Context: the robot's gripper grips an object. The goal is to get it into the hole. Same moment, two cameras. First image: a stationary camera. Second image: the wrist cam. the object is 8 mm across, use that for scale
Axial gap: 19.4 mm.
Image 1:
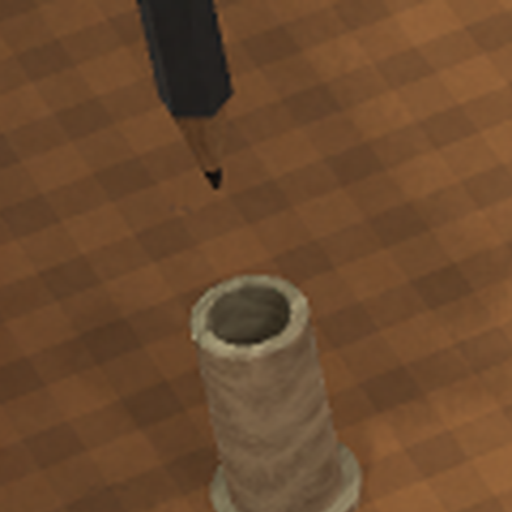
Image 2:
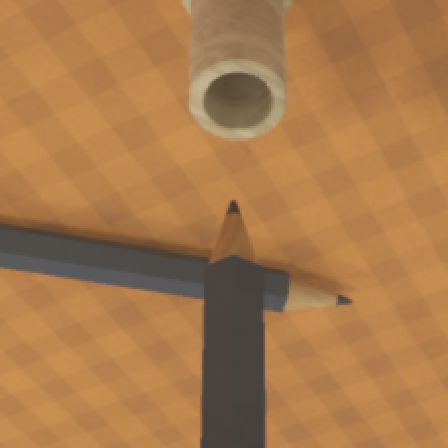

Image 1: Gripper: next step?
It's lined up and straight, so guide it straight in.
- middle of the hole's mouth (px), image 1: (248, 314)
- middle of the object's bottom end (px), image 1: (216, 187)
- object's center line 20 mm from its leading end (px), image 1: (185, 46)
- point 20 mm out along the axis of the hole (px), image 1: (218, 179)
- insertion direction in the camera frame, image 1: [0.02, 0.63, 0.77]
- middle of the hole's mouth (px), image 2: (237, 102)
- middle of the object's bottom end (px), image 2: (233, 201)
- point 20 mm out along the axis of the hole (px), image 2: (238, 206)
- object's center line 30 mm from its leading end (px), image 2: (233, 389)
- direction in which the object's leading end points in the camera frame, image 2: [0.00, -0.81, 0.58]
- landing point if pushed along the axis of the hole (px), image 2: (233, 100)
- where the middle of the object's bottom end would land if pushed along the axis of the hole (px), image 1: (245, 318)
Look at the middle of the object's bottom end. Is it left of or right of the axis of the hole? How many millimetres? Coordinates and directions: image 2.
left, 0.6 mm
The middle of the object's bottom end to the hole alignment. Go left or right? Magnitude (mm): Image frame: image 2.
right, 0.6 mm
